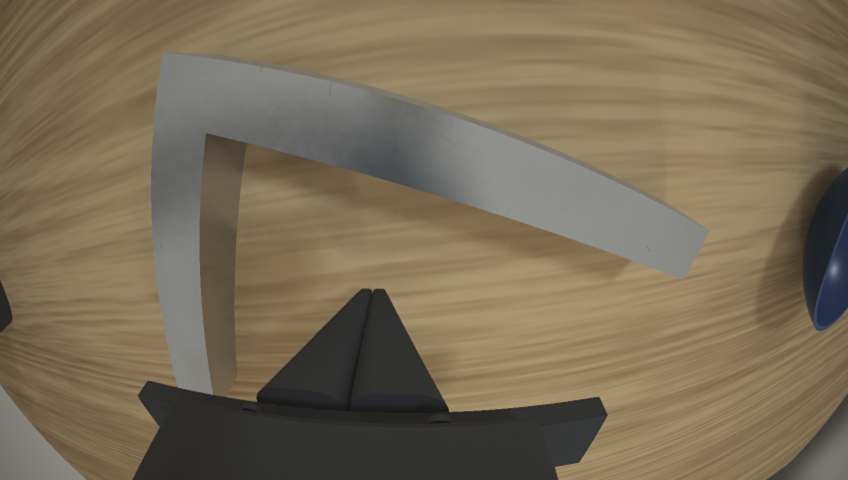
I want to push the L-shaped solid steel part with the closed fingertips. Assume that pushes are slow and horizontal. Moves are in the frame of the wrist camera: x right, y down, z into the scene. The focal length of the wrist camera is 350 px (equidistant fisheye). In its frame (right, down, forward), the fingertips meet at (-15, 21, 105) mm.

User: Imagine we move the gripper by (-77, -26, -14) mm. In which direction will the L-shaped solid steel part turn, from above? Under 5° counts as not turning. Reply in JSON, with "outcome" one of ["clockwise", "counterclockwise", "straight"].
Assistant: {"outcome": "clockwise"}

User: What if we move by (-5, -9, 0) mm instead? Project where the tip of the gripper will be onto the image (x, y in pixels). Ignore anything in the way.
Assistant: (357, 277)
